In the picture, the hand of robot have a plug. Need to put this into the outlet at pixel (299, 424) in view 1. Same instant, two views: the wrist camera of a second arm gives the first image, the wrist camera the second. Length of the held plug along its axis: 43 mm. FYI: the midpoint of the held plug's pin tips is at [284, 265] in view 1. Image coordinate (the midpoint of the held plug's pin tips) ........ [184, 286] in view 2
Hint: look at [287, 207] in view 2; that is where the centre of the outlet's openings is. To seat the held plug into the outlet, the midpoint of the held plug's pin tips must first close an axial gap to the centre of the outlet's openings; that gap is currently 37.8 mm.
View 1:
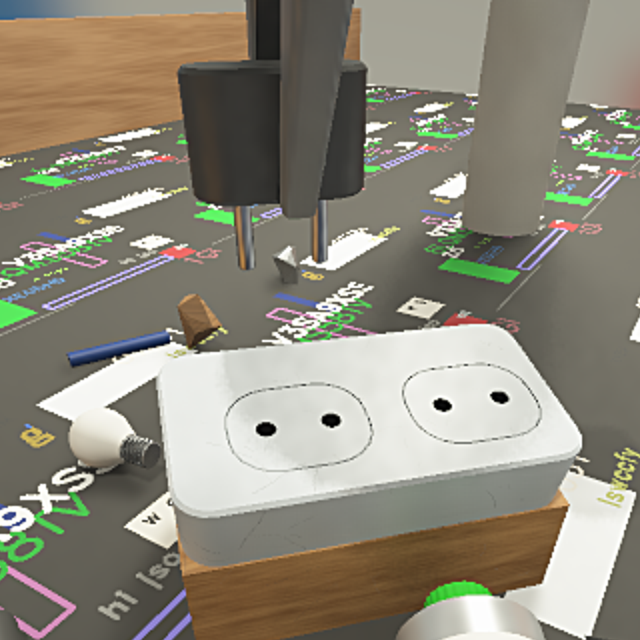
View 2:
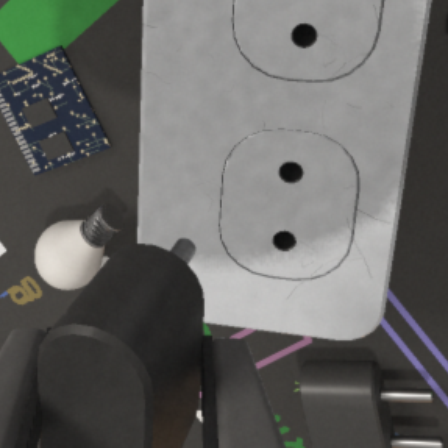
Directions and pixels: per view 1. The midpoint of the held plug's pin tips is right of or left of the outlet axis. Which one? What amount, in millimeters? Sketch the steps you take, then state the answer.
Leading end at [284, 265], outlet at [299, 424]
Gap along the axis ≈ 37.8 mm
Pushed straight in, it lands at [283, 377]
Its miss has a component of 16.1 px left
Scale that way ≈ 3.4 px/mm
Offset = 16.1 / 3.4 = 4.7 mm
So: left, 4.7 mm
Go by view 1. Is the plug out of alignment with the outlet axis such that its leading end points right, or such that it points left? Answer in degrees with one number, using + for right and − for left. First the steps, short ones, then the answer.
Leading end at [284, 265]
30 mm back along its center line: [277, 132]
If it were straight, that would be at [284, 140]
The difference has a component of 8.0 px left
At about 4.51 px/mm, that's 8.0 / 4.51 = 1.8 mm
Its rear end leans asin(1.8 / 30) = 3° that way, so its leading end points right
So: 3
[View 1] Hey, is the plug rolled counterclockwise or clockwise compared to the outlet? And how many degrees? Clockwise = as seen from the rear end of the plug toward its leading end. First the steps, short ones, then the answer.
Across its leading end, its midline runs from [239, 269] to [327, 260]
Matched to the outlet, that would run from [239, 269] to [327, 260]
So it's rolled about 0°
So: 0°
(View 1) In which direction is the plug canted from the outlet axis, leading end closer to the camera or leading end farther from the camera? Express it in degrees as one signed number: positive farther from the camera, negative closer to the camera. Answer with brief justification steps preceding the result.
If it were straight, the plug would be seen about 59° from end-on
It's seen about 71° from end-on
Its rear end leans 71 - 59 = 12° farther from the camera, so its leading end points closer to the camera
So: -12
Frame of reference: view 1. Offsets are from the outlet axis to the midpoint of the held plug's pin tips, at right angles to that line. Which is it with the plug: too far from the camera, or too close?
Too far from the camera, 19.9 mm.
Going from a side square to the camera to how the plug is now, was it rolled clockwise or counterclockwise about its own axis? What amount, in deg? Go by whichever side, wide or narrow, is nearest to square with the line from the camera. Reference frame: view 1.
counterclockwise, 10°
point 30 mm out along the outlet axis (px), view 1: [301, 338]
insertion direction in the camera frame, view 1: [-0.06, 0.64, 0.77]
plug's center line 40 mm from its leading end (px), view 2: [99, 427]
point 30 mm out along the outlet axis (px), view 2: [286, 276]
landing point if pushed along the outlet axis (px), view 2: [204, 199]
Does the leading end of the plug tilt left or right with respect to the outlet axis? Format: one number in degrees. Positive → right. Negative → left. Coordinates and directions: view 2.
12
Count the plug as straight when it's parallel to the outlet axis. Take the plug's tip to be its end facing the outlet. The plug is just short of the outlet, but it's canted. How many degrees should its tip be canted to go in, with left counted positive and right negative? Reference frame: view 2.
+12°
